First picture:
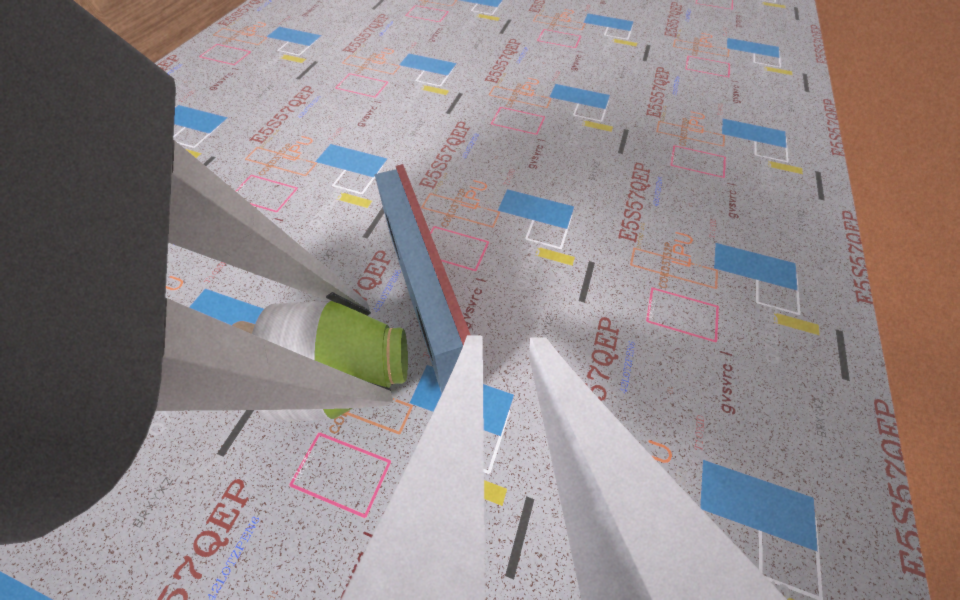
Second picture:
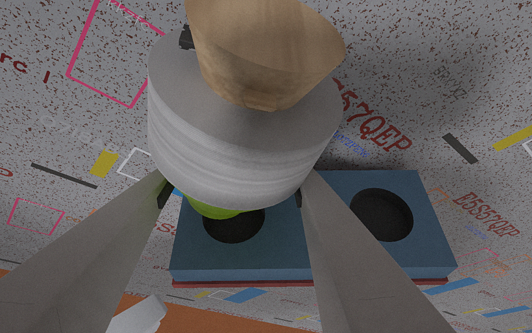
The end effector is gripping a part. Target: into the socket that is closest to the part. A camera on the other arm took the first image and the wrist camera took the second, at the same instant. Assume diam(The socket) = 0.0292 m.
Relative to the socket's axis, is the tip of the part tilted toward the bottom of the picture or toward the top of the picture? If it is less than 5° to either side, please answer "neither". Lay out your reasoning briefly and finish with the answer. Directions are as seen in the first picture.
Tip at x=404, y=355
30 mm back along its center line: x=344, y=358
If it were straight, that would be at x=344, y=373
The difference has a component of 15.2 px toward the top of the picture
At about 2.03 px/mm, that's 15.2 / 2.03 = 7.5 mm
Its rear end leans asin(7.5 / 30) = 14° that way, so its tip points toward the bottom of the picture
Answer: Down
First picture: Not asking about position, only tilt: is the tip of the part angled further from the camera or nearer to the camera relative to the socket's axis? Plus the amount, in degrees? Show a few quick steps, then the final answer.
If it were straight, the part would be seen about 91° from end-on
It's seen about 98° from end-on
Its rear end leans 98 - 91 = 7° further from the camera, so its tip points nearer to the camera
Answer: 7° nearer
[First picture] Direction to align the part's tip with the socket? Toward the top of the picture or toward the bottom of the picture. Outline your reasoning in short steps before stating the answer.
Tip at x=404, y=355, socket at x=424, y=333
Gap along the axis ≈ 12.5 mm
Pushed straight in, it lands at x=428, y=347
Its miss has a component of 14.3 px toward the bottom of the picture
Scale that way ≈ 1.96 px/mm
Offset = 14.3 / 1.96 = 7.3 mm
Answer: Up
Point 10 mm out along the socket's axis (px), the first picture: x=405, y=339
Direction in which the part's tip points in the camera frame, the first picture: [1.00, -0.05, 0.06]
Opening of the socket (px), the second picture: x=233, y=214
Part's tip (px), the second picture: x=217, y=192
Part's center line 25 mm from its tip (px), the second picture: x=228, y=156
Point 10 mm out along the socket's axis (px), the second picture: x=232, y=202
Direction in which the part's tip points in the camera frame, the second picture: [-0.28, 0.62, 0.73]
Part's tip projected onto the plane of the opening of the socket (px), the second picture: x=220, y=208
